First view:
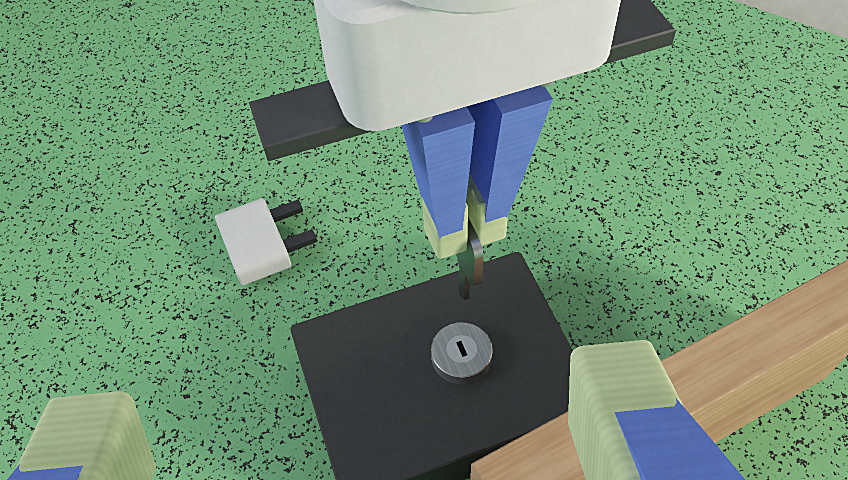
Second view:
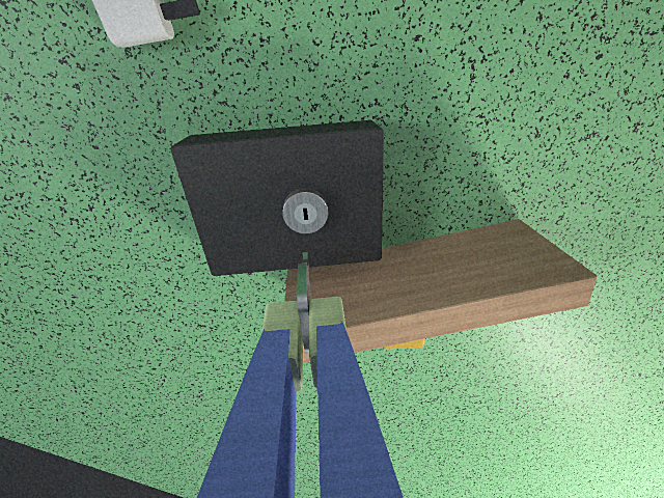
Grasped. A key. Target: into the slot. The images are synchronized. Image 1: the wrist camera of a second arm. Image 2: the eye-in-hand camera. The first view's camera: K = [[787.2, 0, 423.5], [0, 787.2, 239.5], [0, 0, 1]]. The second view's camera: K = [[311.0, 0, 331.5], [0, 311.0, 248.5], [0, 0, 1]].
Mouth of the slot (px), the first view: (461, 348)
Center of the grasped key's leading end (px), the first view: (463, 295)
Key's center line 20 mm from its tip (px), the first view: (463, 267)
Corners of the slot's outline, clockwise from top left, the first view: (455, 342), (461, 340), (467, 355), (462, 357)
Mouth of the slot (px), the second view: (305, 214)
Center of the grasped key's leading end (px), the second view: (305, 254)
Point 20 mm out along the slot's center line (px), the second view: (305, 229)
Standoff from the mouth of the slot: 44.9 mm
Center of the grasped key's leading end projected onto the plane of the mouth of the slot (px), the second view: (305, 213)
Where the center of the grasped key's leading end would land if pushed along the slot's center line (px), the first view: (462, 348)
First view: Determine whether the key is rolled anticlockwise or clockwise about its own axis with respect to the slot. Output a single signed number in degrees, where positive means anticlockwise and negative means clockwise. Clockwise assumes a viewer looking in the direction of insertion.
0
